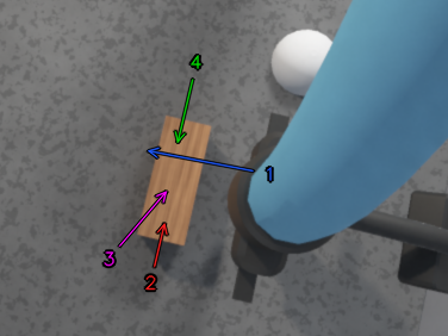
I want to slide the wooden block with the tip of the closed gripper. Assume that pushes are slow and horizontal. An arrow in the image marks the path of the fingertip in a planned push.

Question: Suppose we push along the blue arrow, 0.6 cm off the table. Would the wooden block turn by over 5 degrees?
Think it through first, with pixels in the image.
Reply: The push goes from (253, 171) to (148, 150).
In the image, it goes mostly left.
The center of mass is at (174, 181).
The push's line passes above the center of mass.
Pushing left, above the center of mass, turns it counterclockwise.
Answer: Yes
